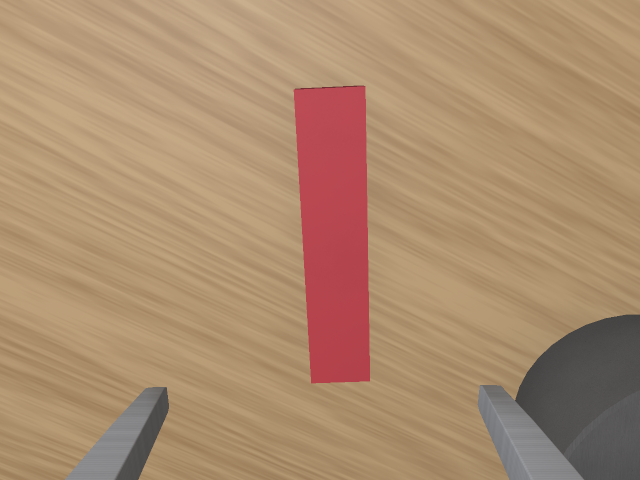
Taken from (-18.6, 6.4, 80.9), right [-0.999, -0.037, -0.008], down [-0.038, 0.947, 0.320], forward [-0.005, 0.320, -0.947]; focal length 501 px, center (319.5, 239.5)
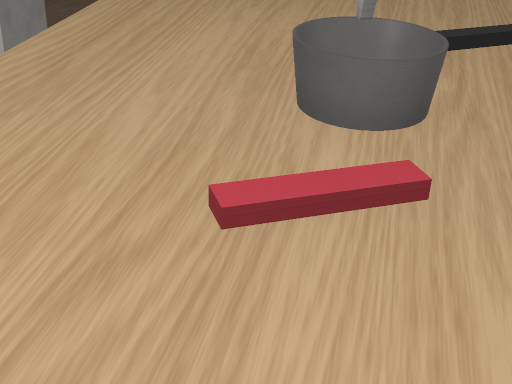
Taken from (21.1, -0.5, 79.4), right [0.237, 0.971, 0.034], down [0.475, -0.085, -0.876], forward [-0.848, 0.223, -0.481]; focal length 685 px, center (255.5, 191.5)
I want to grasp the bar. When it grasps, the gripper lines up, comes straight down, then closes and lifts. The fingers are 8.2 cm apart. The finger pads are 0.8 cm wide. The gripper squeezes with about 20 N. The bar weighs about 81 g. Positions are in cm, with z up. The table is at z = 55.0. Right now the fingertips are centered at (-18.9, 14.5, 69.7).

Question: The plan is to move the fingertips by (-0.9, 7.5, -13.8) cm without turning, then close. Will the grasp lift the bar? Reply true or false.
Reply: true

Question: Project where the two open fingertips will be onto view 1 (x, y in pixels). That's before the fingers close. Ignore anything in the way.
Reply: (262, 360) and (405, 359)

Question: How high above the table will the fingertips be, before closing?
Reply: 0.8 cm

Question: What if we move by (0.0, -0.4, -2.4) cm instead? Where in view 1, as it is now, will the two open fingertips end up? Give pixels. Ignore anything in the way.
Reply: (190, 339) and (457, 337)

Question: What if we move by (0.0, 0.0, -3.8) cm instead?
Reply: (201, 327) and (445, 325)

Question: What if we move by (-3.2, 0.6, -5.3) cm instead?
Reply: (298, 324) and (521, 323)

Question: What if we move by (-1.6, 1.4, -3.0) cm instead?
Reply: (246, 379) and (495, 377)

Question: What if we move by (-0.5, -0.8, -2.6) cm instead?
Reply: (209, 324) and (474, 321)

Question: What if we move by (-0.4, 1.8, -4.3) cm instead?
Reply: (216, 365) and (446, 364)

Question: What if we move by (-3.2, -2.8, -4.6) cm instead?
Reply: (298, 244) and (545, 242)
